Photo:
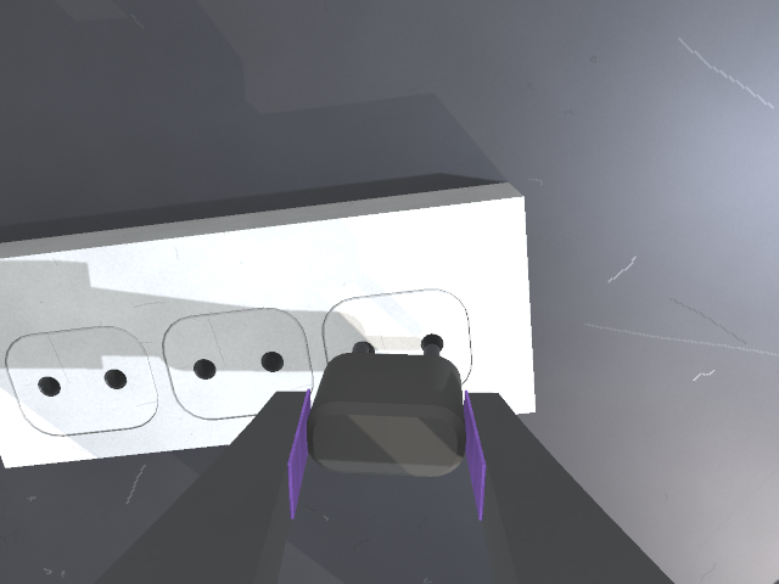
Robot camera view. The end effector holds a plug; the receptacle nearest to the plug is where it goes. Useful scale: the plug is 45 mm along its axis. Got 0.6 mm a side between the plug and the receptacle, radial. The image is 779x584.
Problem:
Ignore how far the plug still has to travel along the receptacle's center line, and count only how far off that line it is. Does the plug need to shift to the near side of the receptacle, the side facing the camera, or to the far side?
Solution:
far

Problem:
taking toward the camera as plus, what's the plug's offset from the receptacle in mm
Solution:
+1.2 mm

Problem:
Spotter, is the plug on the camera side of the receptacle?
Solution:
Yes

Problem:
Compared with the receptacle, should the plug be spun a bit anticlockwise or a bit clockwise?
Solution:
anticlockwise

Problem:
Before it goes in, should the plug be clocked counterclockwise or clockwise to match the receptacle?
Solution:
counterclockwise

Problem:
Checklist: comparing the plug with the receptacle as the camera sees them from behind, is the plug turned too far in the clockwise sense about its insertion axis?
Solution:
Yes

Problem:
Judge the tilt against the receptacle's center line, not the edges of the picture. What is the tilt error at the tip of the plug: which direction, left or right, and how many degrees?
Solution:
Right, 4°
